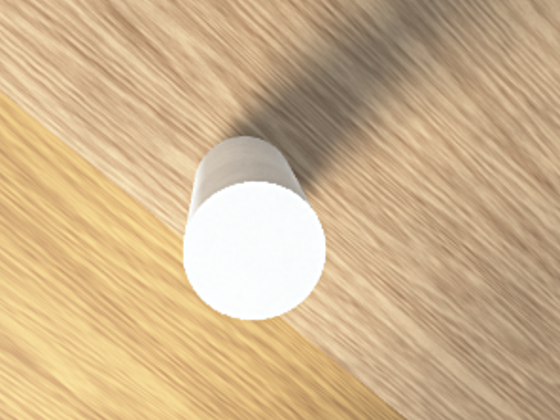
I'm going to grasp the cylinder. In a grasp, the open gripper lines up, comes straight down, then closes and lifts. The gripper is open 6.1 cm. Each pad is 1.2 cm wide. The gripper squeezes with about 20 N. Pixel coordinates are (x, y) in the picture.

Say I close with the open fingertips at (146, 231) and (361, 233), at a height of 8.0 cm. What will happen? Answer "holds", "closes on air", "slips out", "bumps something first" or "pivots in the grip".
holds
